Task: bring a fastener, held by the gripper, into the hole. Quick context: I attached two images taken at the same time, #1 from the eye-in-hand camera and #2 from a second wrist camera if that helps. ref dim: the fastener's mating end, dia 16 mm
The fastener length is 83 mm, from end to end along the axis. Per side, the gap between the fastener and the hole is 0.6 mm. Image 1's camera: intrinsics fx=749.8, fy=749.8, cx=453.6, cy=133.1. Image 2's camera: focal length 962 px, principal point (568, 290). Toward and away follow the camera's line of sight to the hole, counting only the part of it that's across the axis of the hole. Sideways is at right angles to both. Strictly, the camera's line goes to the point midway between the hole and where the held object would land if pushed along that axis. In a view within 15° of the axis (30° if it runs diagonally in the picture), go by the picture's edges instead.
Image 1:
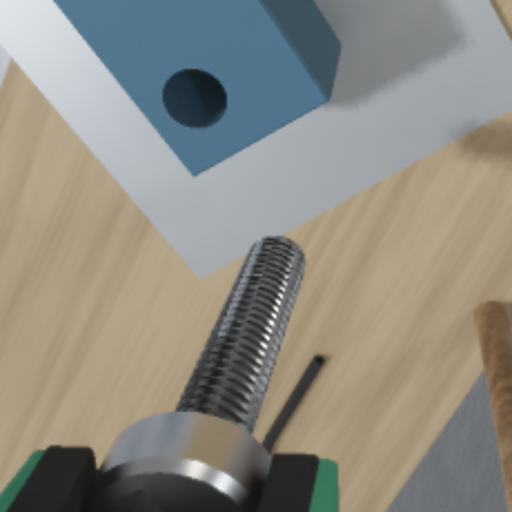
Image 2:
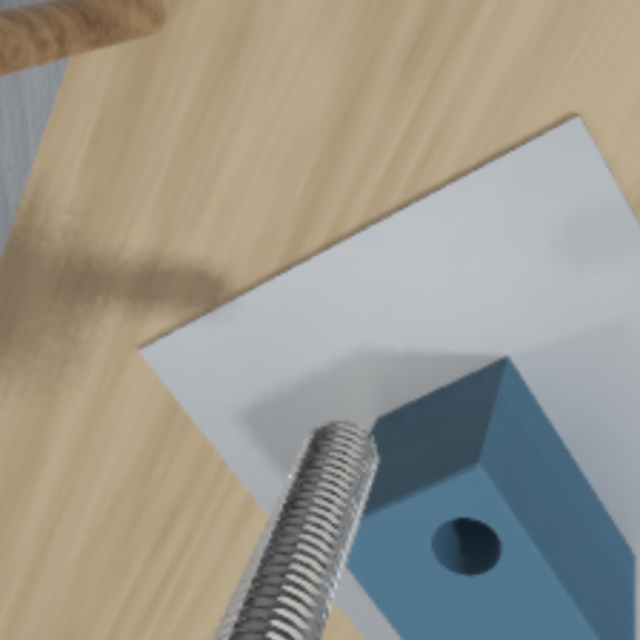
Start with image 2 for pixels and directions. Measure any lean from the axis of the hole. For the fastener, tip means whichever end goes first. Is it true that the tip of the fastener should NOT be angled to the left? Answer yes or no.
yes
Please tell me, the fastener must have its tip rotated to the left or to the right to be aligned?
To the right.
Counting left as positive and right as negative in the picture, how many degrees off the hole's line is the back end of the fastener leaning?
-4°
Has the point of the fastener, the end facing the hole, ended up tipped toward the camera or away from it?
Away from it
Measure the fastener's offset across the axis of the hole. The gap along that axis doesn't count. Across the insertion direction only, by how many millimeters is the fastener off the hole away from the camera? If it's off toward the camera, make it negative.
-29.0 mm
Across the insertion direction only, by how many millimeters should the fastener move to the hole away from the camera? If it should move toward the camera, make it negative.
+29.0 mm
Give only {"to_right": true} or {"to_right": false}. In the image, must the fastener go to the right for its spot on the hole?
{"to_right": true}
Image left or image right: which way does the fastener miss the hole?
Image left
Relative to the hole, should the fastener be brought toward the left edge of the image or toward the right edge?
It should be brought toward the right edge.
